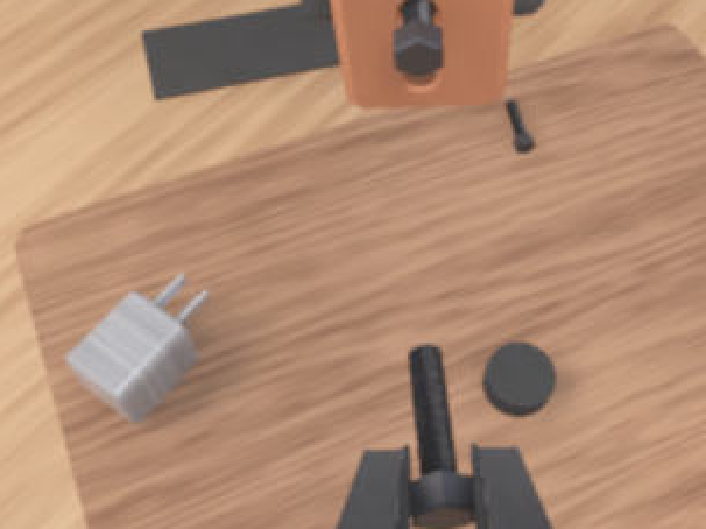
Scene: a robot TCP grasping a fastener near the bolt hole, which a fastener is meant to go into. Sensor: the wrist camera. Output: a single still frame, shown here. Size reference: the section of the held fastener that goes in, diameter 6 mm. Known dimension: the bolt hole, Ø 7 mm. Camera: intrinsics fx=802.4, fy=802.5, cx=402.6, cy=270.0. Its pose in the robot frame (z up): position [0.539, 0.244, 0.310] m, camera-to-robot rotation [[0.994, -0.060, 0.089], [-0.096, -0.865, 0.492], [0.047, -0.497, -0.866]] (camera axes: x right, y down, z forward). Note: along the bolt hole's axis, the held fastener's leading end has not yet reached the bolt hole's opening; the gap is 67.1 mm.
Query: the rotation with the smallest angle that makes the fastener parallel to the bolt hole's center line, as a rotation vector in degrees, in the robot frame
[9, -1, -4]
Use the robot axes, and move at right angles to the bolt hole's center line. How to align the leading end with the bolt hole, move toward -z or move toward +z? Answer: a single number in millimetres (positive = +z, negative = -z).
-4.6
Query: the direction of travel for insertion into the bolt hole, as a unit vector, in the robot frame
[0.09, 1.00, -0.01]
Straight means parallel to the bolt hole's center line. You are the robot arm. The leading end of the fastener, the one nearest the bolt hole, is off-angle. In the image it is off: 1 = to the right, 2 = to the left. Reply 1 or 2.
2
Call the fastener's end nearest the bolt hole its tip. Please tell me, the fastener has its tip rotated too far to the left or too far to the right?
Too far to the left.
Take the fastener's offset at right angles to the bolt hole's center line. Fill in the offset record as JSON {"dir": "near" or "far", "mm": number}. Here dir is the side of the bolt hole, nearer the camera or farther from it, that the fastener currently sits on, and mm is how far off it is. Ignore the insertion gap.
{"dir": "near", "mm": 4.7}
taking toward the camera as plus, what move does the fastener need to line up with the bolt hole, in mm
-4.7 mm
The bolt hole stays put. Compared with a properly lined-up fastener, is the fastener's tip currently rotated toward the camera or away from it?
The tip is rotated 9° away from the camera.
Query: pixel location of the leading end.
(424, 353)
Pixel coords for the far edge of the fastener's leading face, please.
(425, 362)
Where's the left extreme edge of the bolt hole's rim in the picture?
(404, 78)
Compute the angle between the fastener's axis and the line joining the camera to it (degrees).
57
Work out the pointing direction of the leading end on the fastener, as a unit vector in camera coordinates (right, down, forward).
[-0.08, -0.77, 0.63]
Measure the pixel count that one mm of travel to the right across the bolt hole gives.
4.6
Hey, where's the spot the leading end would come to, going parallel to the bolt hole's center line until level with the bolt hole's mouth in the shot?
(418, 62)
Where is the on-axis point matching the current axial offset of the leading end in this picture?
(426, 364)
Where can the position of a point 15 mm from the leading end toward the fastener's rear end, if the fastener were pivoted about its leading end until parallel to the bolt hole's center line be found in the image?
(426, 439)
